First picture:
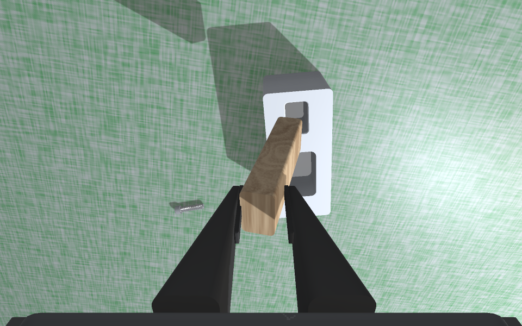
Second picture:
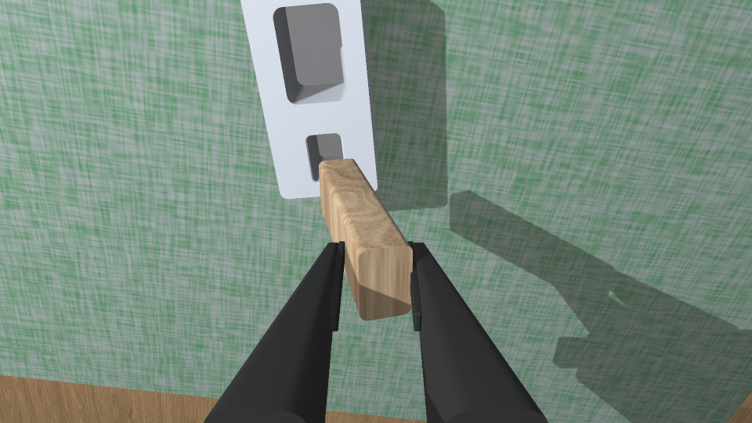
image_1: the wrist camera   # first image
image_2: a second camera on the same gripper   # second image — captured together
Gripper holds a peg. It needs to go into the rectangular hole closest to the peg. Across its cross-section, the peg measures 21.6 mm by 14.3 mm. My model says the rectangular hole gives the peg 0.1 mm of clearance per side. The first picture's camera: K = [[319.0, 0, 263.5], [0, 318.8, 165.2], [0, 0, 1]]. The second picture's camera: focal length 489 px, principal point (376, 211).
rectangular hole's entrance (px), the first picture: (296, 118)
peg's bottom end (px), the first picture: (289, 134)
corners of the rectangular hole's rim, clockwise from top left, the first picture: (284, 103), (307, 101), (308, 133), (286, 134)
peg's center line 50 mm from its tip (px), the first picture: (268, 185)
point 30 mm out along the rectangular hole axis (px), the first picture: (301, 137)
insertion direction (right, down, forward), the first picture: [0.00, -0.49, 0.87]
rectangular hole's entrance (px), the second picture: (326, 159)
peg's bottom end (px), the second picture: (338, 186)
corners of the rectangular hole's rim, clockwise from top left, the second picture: (306, 136), (340, 133), (346, 180), (313, 183)
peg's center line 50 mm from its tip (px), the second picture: (368, 248)
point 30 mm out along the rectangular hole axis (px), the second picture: (319, 190)
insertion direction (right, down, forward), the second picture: [0.00, -0.49, 0.87]
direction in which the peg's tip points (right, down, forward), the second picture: [-0.25, -0.41, 0.88]
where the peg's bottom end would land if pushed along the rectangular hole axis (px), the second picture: (342, 159)
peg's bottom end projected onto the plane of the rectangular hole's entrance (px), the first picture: (286, 118)

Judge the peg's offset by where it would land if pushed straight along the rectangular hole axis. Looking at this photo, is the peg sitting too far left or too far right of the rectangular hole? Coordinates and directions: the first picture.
It's sitting too far left.

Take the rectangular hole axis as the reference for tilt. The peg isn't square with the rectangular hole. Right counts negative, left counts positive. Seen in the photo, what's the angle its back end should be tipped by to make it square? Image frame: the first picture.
-15°

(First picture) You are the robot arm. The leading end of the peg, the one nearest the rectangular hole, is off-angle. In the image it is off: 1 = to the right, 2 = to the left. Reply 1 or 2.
1

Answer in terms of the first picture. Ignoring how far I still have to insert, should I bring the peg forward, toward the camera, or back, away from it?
I should bring it back.

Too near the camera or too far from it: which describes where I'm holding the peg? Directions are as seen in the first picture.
Too near the camera.

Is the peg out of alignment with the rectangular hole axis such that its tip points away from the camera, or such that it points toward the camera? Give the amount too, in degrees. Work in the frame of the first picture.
toward, 1°

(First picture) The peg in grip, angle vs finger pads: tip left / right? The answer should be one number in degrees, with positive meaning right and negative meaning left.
14

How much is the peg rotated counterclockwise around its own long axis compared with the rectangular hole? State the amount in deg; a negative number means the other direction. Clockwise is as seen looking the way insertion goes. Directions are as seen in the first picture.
-5

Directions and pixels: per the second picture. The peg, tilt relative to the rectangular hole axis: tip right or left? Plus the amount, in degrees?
left, 13°
